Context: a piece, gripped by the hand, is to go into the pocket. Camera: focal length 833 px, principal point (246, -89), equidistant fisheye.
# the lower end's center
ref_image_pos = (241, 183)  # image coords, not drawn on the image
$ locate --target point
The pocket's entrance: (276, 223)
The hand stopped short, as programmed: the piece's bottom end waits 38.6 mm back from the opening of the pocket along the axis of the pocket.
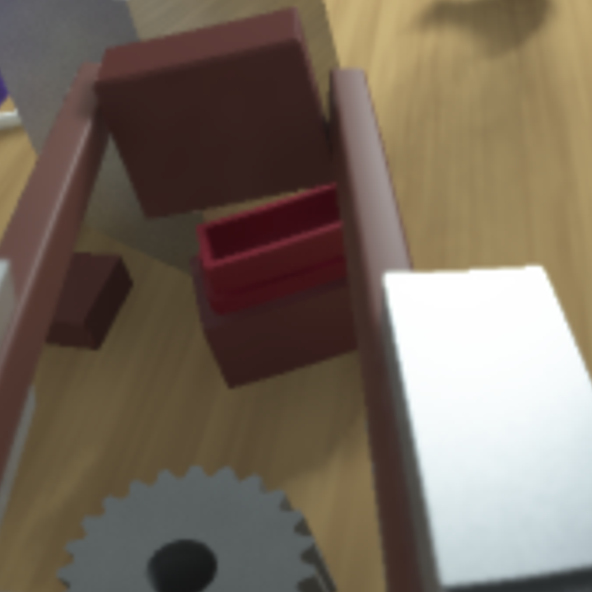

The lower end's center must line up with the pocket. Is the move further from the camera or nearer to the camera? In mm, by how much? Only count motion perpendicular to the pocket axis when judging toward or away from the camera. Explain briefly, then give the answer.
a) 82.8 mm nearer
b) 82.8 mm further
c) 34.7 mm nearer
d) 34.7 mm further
Lower end at (241, 183), pocket at (276, 223)
Gap along the axis ≈ 38.6 mm
Pushed straight in, it lands at (293, 335)
Its miss has a component of 111.3 px nearer to the camera
Scale that way ≈ 3.21 px/mm
Offset = 111.3 / 3.21 = 34.7 mm
Answer: d
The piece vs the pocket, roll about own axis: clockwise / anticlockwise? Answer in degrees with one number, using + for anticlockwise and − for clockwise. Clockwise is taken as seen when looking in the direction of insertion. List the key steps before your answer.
Across its lower end, its midline runs from (154, 199) to (331, 164)
Matched to the pocket, that would run from (154, 209) to (328, 155)
So it's rolled about 11° clockwise
Answer: -11
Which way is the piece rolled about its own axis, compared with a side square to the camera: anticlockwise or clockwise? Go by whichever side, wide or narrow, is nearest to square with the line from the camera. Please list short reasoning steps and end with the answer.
Across its lower end, its midline runs from (154, 199) to (331, 164)
Square to the camera, that would run from (154, 210) to (328, 154)
So it's rolled about 12° clockwise
Answer: Clockwise
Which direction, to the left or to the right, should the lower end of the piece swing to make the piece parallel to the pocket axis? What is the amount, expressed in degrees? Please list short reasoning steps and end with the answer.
Lower end at (241, 183)
20 mm back along its center line: (208, 82)
If it were straight, that would be at (208, 82)
The difference has a component of 0.0 px to the right
At about 6.56 px/mm, that's 0.0 / 6.56 = 0.0 mm
Its tail end leans asin(0.0 / 20) = 0° that way
Answer: 0°
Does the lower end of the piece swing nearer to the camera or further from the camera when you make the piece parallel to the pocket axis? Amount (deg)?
0°
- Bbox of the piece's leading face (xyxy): [150, 146, 334, 219]
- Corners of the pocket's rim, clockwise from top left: (204, 228), (337, 185), (352, 216), (211, 261)
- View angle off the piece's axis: 54°
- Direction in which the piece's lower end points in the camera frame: [0.25, 0.92, 0.31]
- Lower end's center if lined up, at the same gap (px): (231, 80)
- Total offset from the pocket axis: 34.9 mm
